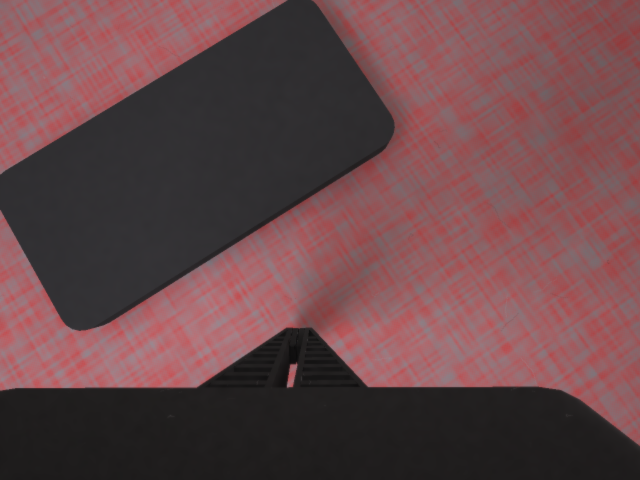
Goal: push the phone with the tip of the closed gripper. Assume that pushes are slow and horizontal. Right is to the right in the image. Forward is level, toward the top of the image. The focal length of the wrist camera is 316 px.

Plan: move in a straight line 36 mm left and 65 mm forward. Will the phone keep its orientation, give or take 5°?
Yes

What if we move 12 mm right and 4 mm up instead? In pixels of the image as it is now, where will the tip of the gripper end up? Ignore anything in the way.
(330, 338)
